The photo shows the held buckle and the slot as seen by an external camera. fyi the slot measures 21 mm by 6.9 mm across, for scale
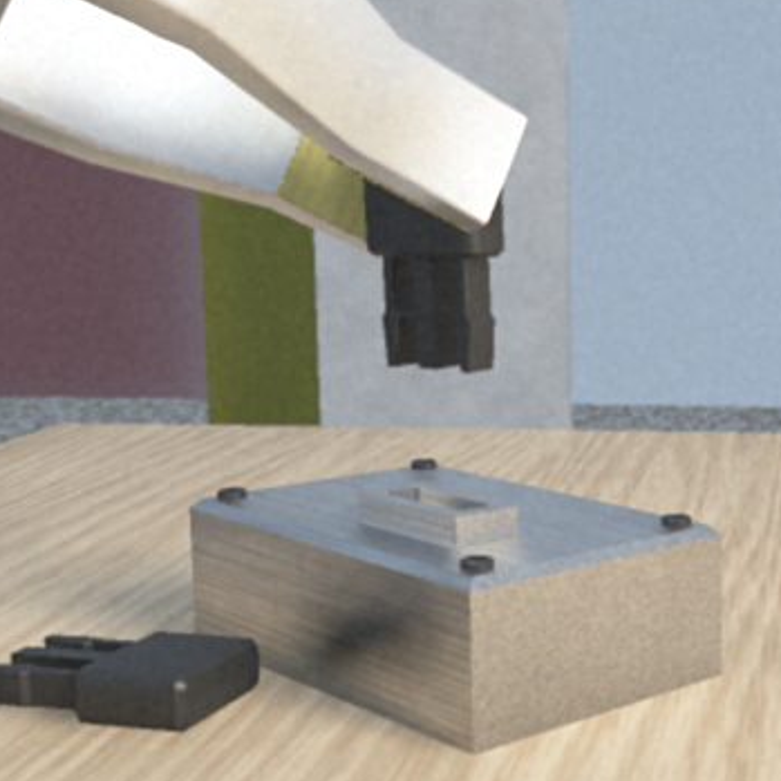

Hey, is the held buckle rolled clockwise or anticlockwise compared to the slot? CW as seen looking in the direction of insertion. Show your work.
Across its lower end, its midline runs from x=399, y=364 to x=481, y=371
Matched to the slot, that would run from x=407, y=363 to x=474, y=372
So it's rolled about 11° anticlockwise
Answer: anticlockwise
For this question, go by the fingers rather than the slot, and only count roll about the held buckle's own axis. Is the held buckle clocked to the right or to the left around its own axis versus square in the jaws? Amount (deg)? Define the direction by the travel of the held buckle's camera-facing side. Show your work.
Across its lower end, its midline runs from x=399, y=364 to x=481, y=371
Square in the fingers, that would run from x=418, y=362 to x=463, y=373
So it's rolled about 23° to the right
Answer: 23° right
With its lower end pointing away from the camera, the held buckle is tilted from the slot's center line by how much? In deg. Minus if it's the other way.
0
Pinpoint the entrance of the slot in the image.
x=436, y=498
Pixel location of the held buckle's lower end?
x=440, y=367
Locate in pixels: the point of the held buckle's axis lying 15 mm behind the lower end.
x=436, y=275
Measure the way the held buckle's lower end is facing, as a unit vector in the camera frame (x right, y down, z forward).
[0.01, 0.99, 0.16]
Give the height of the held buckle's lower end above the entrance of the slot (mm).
22.2
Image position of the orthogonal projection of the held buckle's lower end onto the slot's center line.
x=433, y=366
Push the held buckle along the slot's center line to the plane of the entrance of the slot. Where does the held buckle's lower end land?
x=443, y=500
